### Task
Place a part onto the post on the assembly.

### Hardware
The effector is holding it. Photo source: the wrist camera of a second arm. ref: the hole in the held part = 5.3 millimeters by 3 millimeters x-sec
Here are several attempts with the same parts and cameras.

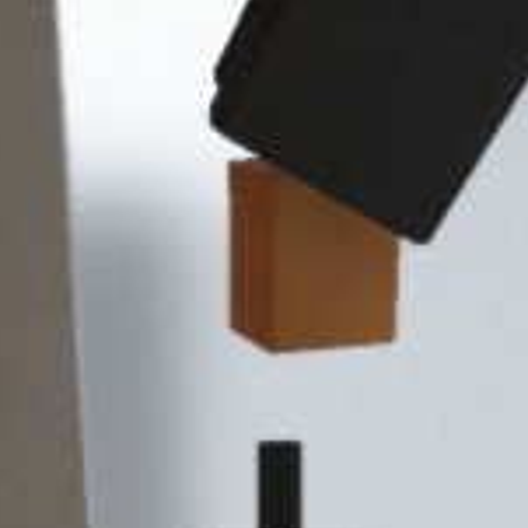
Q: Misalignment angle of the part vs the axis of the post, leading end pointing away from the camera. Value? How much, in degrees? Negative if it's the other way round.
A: -7.9
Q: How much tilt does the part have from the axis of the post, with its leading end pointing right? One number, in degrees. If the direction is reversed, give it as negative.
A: -0.4
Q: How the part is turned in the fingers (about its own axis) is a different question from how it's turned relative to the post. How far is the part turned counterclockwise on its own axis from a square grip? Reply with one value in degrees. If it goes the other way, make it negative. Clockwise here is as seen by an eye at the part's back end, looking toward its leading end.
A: 21.5
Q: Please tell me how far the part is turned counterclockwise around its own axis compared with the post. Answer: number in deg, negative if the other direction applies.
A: 22.7
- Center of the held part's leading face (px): (311, 336)

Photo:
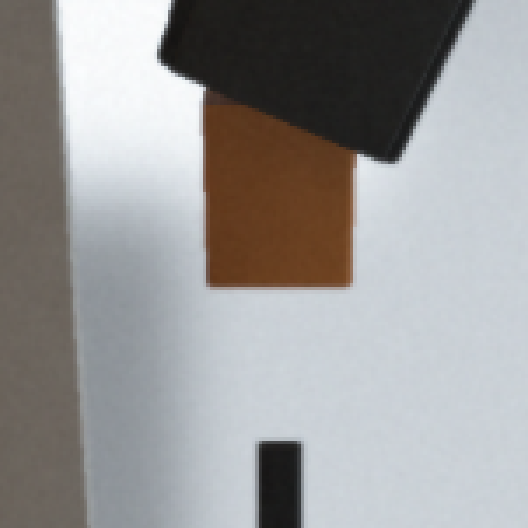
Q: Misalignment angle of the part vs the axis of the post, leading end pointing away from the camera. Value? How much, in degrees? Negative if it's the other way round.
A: 0.1
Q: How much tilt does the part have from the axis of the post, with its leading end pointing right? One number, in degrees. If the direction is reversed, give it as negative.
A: 0.0
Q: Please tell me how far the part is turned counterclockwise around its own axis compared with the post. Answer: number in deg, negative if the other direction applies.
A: 0.0
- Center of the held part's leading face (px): (279, 269)

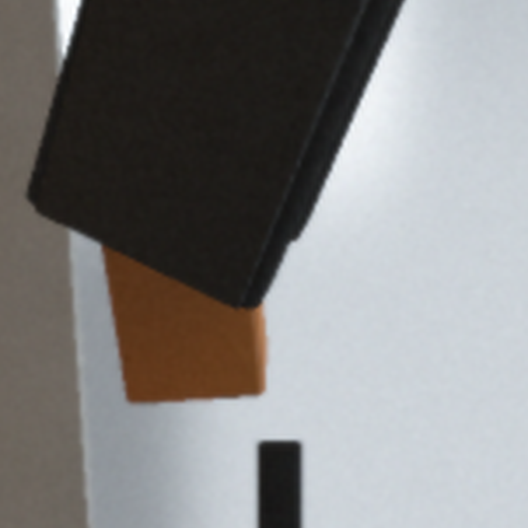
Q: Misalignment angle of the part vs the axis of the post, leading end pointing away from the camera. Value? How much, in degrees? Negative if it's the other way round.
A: 3.4
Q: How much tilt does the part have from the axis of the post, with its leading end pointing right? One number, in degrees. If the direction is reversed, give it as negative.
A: 4.8
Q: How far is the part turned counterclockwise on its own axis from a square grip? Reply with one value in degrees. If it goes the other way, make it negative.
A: 12.2
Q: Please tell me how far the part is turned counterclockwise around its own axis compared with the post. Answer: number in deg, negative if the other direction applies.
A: -1.2
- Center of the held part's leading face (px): (199, 375)

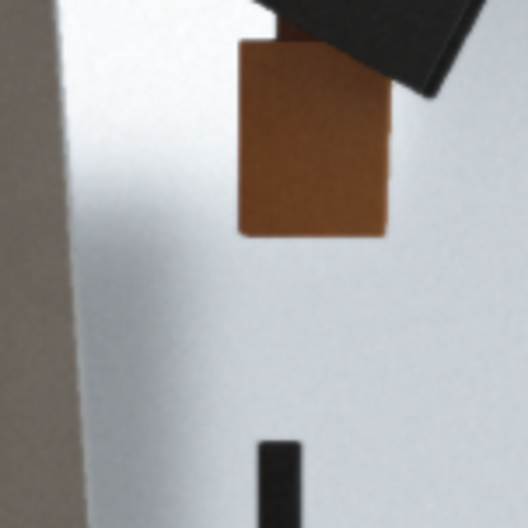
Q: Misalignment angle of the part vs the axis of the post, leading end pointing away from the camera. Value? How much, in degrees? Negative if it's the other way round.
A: -8.5
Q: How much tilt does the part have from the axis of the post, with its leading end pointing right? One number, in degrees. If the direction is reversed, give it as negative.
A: -0.3
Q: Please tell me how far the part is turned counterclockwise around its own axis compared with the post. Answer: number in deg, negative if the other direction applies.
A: 0.0
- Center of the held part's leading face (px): (311, 228)

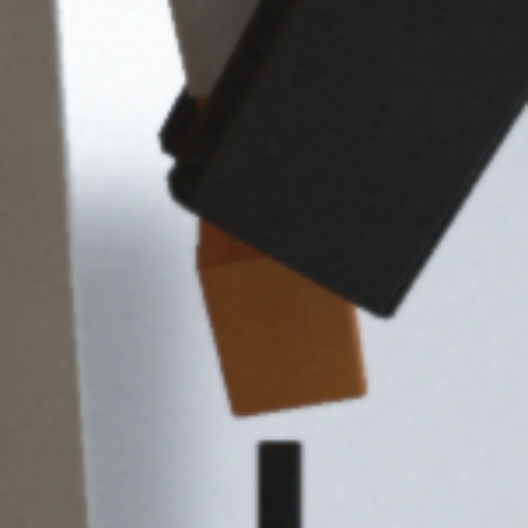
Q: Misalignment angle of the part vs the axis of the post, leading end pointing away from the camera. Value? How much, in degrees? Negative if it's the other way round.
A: 8.5
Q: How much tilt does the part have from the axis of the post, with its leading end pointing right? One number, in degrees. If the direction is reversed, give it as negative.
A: 10.3
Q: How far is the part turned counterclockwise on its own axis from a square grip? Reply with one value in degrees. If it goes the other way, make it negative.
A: -7.6
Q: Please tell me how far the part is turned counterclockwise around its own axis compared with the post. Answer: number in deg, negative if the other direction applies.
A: 0.4
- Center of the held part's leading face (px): (298, 379)

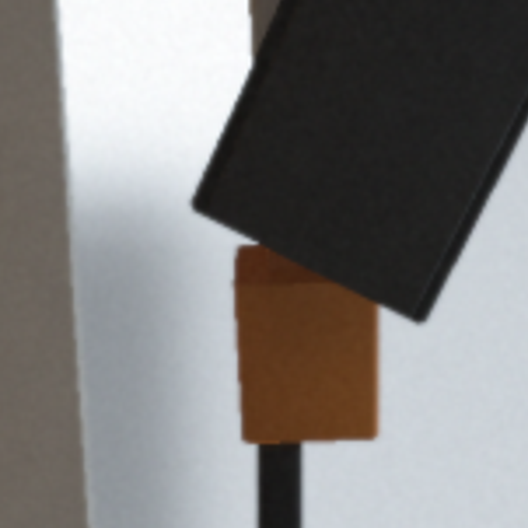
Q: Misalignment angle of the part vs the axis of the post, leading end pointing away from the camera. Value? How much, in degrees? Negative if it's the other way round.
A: 1.1
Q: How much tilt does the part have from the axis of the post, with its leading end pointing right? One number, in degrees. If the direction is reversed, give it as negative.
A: 2.0
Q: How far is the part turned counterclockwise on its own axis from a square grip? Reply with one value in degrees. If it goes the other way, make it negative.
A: -0.5
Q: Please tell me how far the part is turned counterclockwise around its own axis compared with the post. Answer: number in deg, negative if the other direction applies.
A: 0.0
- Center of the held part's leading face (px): (309, 418)

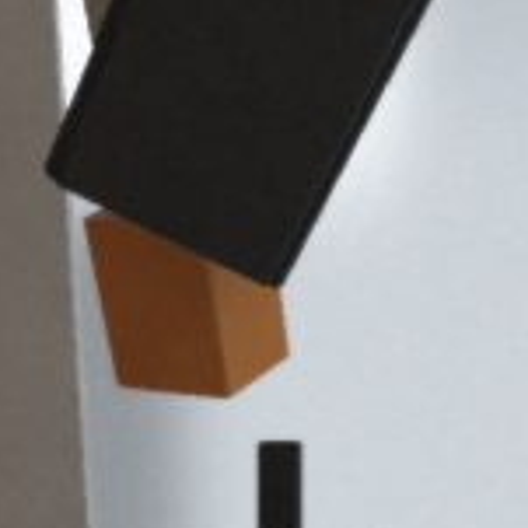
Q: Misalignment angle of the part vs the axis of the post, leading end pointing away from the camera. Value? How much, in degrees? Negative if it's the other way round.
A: -2.3
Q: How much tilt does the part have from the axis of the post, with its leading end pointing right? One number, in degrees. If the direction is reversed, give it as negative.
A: 7.7
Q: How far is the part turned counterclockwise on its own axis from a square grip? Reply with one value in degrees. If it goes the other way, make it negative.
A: -31.5
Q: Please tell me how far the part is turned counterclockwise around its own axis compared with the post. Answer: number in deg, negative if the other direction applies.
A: -31.6
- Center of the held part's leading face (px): (204, 372)

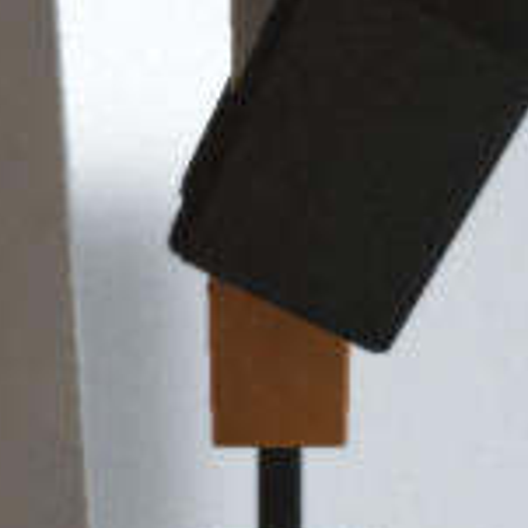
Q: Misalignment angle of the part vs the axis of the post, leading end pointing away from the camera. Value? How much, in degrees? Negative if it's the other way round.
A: 0.0
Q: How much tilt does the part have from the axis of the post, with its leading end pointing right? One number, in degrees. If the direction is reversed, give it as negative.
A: 0.0
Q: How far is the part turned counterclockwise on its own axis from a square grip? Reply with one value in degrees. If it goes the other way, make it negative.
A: 0.0
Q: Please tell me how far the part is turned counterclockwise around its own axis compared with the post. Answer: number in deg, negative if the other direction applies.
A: 0.0
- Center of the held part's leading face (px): (279, 424)
